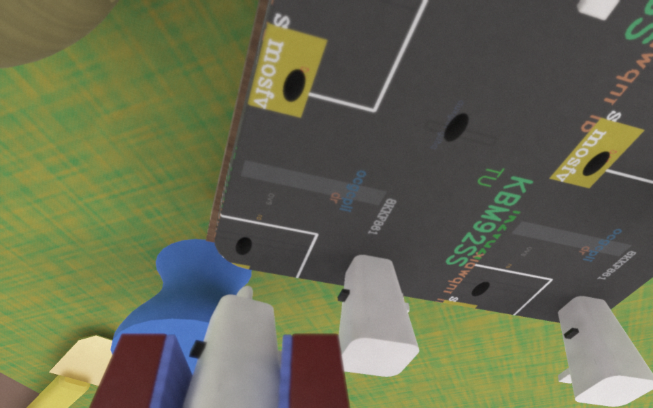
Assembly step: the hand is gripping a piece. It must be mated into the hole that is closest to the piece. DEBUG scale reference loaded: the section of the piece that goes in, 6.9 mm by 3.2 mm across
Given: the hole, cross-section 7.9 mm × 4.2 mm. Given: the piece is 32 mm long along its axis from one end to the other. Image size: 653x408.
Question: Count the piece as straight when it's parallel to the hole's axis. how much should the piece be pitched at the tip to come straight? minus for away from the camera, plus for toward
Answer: +5°

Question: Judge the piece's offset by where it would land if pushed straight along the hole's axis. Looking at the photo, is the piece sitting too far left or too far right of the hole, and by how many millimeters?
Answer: Too far right, 1 mm

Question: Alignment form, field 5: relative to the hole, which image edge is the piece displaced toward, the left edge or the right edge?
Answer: Right edge

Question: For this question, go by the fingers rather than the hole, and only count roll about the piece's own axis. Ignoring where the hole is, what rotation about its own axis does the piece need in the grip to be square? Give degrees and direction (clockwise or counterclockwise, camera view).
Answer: 25° counterclockwise

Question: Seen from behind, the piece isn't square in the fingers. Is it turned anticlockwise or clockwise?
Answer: clockwise

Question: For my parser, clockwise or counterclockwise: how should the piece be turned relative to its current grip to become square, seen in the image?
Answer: counterclockwise

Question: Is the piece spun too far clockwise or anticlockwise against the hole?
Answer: clockwise

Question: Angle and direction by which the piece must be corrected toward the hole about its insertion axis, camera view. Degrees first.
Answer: 8° counterclockwise

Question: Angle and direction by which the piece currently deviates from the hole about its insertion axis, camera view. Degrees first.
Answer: 8° clockwise

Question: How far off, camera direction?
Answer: 13 mm too close to the camera.
